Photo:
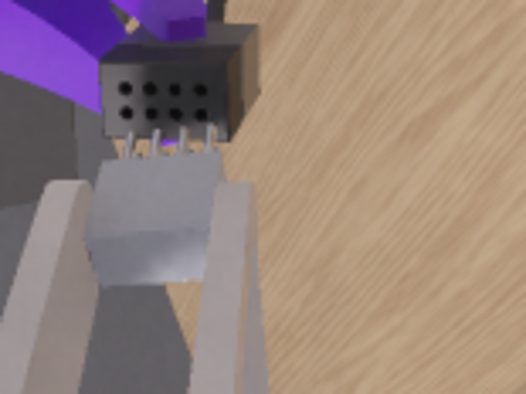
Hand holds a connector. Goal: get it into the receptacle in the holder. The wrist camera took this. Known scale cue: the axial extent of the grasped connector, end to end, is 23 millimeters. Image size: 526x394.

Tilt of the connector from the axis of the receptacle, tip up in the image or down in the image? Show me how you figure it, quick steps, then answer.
Tip at (174, 143)
20 mm back along its center line: (155, 244)
If it were straight, that would be at (131, 200)
The difference has a component of 45.8 px down in the image
At about 7.98 px/mm, that's 45.8 / 7.98 = 5.7 mm
Its rear end leans asin(5.7 / 20) = 17° that way, so its tip points up in the image
Answer: Up
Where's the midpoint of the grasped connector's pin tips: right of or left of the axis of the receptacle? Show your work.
Tip at (174, 143), receptacle at (162, 102)
Gap along the axis ≈ 7.1 mm
Pushed straight in, it lands at (187, 125)
Its miss has a component of 23.7 px right
Scale that way ≈ 7.12 px/mm
Offset = 23.7 / 7.12 = 3.3 mm
Answer: Right
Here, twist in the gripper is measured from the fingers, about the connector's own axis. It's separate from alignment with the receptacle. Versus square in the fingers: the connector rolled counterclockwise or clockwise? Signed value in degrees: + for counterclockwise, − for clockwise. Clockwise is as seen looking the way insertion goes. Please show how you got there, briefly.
Across its tip, its midline runs from (131, 146) to (218, 139)
Square in the fingers, that would run from (131, 143) to (218, 143)
So it's rolled about 6° counterclockwise
Answer: 6
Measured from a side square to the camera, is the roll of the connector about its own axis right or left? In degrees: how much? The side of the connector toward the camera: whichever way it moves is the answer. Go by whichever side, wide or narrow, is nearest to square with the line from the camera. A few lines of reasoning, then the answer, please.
Across its tip, its midline runs from (131, 146) to (218, 139)
Square to the camera, that would run from (131, 134) to (218, 151)
So it's rolled about 20° left
Answer: Left, 20 degrees
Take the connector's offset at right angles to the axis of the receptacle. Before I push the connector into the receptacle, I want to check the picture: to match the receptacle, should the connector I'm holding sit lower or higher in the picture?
higher
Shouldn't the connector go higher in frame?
Yes
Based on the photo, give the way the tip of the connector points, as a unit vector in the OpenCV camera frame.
[0.00, -0.60, 0.80]
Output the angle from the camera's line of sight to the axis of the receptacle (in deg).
23 degrees
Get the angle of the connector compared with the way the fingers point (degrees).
0 degrees
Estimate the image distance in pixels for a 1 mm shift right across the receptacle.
7.1
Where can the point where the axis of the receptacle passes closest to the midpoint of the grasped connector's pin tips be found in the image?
(148, 118)
